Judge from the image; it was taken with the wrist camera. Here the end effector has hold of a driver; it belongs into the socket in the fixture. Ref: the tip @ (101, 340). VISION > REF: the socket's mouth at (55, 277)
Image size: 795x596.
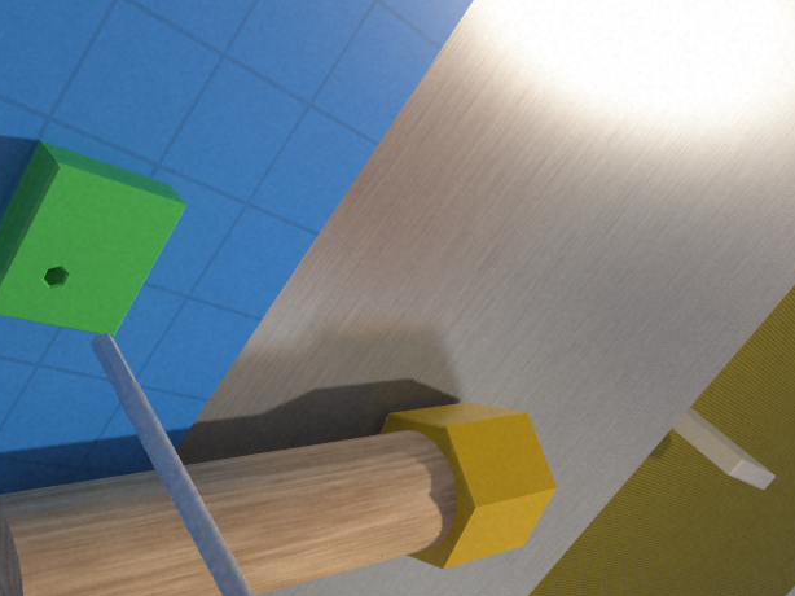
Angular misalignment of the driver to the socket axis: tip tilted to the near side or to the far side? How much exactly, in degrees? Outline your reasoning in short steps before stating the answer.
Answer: If it were straight, the driver would be seen about 43° from end-on
It's seen about 53° from end-on
Its tail end leans 53 - 43 = 10° to the far side, so its tip points to the near side
So: Near side, 10°
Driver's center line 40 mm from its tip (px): (221, 563)
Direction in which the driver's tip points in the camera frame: [-0.50, -0.70, 0.50]
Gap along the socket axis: 18.1 mm
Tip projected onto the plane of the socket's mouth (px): (56, 274)
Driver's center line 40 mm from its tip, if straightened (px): (229, 528)
